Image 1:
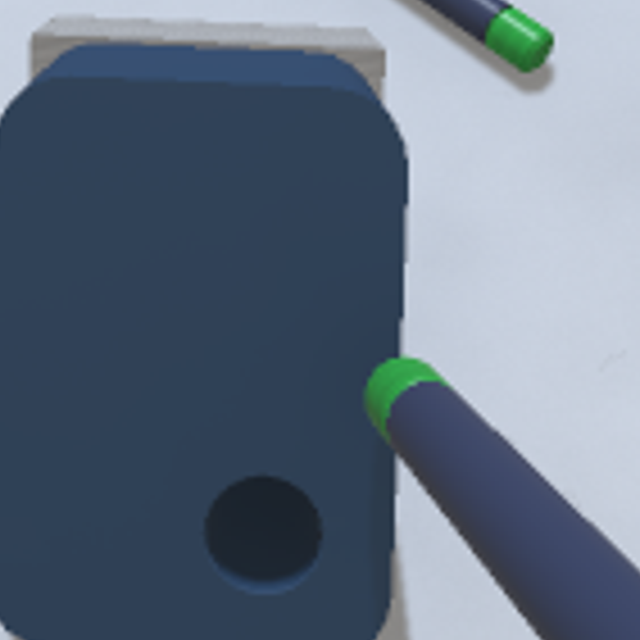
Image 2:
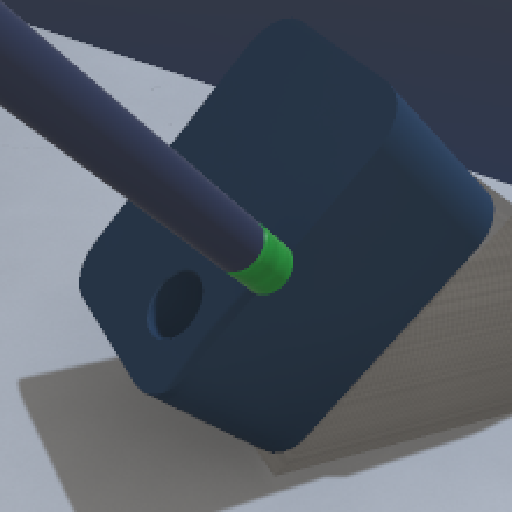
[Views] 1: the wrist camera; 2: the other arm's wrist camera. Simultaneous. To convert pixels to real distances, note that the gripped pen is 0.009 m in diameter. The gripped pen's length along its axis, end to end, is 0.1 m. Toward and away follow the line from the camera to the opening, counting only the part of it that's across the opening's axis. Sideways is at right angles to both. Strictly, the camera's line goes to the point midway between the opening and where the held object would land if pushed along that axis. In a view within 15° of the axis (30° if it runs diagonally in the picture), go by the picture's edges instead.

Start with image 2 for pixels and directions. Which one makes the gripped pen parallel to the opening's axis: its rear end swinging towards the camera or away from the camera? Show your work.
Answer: If it were straight, the gripped pen would be seen about 49° from end-on
It's seen about 40° from end-on
Its rear end leans 49 - 40 = 9° towards the camera, so its leading end points away from the camera
Answer: Away
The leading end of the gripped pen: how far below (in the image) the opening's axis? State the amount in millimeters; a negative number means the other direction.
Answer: -13.6
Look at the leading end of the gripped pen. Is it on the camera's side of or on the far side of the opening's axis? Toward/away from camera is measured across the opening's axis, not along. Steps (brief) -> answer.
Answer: Image 2: leading end at (271, 270), opening at (174, 304)
Image 1: leading end at (402, 395), opening at (263, 535)
Let g be the gap along the axis, d the offset away from image 2's camera, and s the offset downward in image 2
s ≈ -13.6 mm
In image 2 it looks -10.8 mm out along the axis: 0.8 g + 0.61 d + 0.03 s = -10.8
In image 1 it looks 16.2 mm across the axis (right is positive): -0.99 d + 0.13 s = 16.2
Solving: g = 0.8 mm, d = -18.1 mm
Answer: Camera's side
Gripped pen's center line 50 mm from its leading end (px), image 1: (582, 597)
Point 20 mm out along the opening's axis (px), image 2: (89, 253)
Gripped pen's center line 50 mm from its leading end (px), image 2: (60, 102)
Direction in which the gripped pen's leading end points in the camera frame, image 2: [0.51, 0.26, 0.82]
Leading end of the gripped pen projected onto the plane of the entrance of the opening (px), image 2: (274, 272)
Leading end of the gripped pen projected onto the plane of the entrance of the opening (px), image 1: (401, 393)
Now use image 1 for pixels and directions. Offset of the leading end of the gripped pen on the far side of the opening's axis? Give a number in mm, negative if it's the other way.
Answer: -13.7
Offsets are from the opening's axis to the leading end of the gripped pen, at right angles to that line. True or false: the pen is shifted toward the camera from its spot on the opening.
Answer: True
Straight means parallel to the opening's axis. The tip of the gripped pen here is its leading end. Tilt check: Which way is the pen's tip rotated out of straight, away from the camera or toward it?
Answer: The tip is rotated 2° away from the camera.
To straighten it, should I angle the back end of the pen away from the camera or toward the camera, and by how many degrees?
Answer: Away from the camera, 2 degrees
